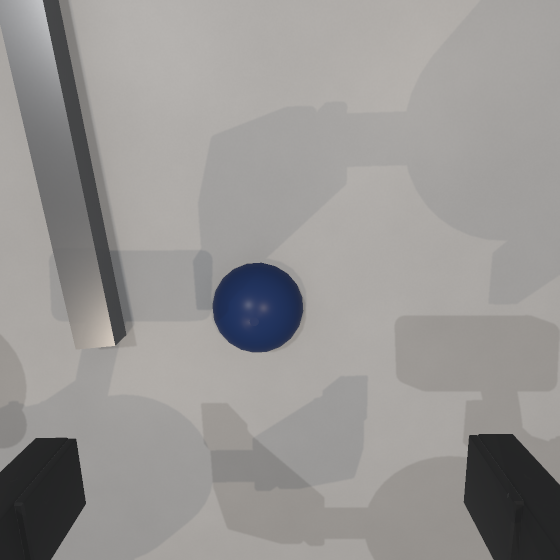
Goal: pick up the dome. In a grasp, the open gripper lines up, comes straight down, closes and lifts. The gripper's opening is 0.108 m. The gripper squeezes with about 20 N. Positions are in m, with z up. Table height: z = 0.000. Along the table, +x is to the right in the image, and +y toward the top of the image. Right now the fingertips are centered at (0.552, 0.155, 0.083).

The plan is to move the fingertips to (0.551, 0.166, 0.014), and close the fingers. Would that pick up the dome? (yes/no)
no
